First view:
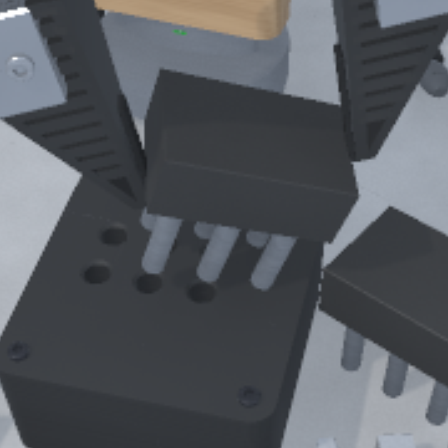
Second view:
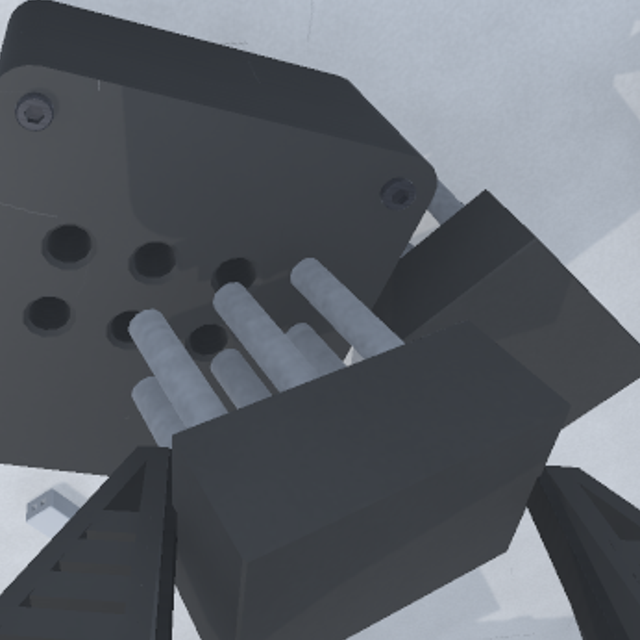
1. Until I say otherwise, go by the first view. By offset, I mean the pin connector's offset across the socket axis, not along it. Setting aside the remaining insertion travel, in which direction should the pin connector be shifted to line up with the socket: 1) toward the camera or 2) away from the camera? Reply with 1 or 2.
2

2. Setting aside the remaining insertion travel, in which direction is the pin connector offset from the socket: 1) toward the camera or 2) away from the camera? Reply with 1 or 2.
1

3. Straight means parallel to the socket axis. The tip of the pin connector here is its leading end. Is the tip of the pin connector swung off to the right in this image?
No.

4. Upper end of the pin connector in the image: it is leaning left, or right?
right

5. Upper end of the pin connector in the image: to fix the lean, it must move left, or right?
left

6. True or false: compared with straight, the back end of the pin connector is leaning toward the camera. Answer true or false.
true

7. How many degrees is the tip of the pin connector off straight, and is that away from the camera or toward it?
3°, away from the camera

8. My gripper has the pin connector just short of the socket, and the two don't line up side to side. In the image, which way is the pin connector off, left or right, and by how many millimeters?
Right, 11 mm

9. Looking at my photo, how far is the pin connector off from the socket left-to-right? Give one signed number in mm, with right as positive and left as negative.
+11 mm

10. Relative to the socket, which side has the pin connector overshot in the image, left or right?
Right

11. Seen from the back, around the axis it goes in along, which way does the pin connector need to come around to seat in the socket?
Clockwise

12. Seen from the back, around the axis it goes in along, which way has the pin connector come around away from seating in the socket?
Counterclockwise

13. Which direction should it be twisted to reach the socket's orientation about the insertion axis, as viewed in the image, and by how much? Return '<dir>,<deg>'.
clockwise,18
